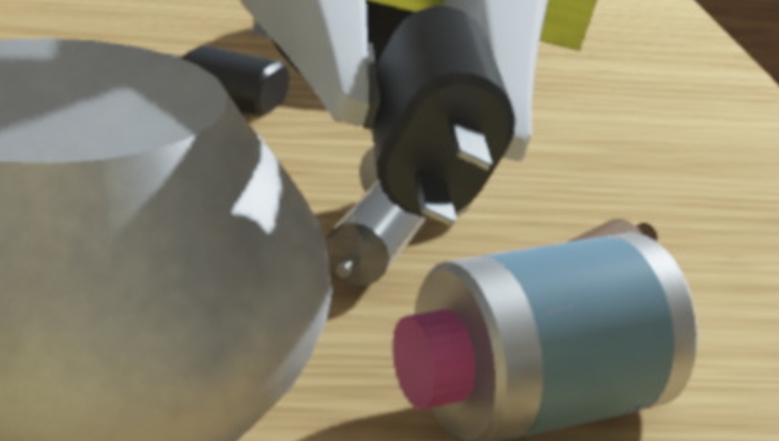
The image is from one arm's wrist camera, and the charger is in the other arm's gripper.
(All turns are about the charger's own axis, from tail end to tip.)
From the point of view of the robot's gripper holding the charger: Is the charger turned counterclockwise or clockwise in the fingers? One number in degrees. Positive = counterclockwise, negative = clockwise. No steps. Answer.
14

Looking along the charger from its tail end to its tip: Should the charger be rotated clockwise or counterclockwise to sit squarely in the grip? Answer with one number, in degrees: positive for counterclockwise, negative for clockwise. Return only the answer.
-14

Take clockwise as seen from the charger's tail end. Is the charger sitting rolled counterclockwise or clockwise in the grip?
counterclockwise
